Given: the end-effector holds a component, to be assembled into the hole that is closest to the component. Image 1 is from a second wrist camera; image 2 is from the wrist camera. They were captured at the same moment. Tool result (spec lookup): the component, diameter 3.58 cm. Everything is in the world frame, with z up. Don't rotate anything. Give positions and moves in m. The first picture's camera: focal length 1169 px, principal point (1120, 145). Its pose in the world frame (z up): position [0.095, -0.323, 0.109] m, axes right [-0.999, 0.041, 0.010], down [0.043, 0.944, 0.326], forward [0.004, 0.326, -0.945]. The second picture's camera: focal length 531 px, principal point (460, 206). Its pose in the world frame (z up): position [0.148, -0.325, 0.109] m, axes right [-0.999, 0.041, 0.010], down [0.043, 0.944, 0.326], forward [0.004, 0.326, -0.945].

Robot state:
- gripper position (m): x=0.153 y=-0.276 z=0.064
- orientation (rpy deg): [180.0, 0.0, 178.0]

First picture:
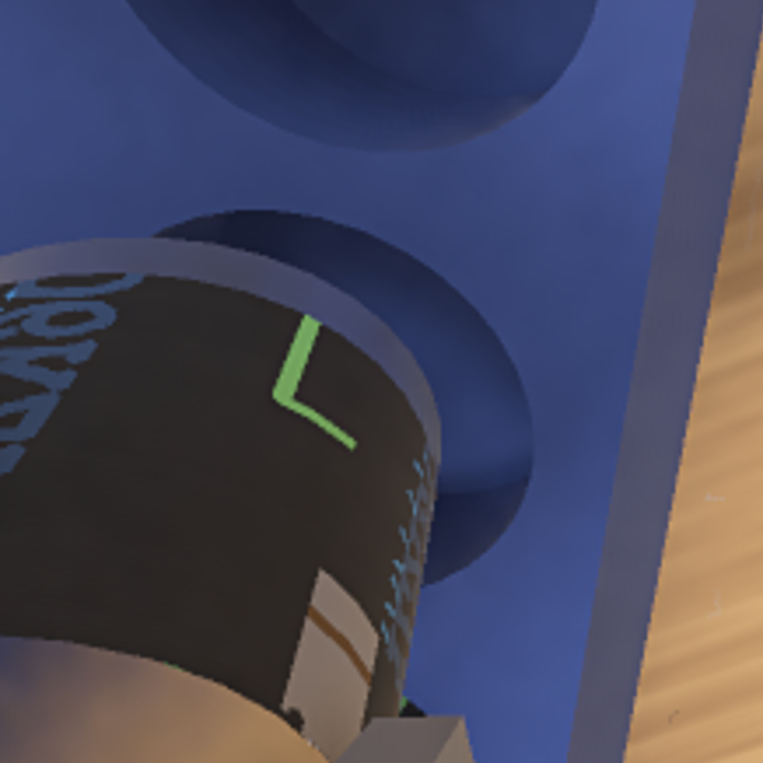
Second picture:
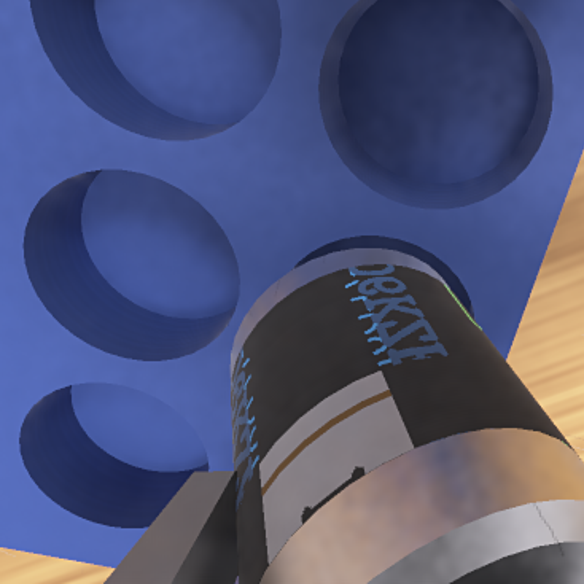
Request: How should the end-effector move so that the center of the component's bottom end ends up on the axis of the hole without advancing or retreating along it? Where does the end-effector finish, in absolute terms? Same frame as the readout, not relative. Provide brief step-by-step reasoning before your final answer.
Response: Now at x=0.153 y=-0.276 z=0.064
Move by x=-0.002 y=0.005 z=0.000
x: 0.153 - 0.002 = 0.151
y: -0.276 + 0.005 = -0.271
z: 0.064 + 0.000 = 0.064
Final answer: x=0.151 y=-0.271 z=0.064
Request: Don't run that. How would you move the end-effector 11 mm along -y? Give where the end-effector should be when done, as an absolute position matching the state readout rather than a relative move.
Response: x=0.153 y=-0.287 z=0.064
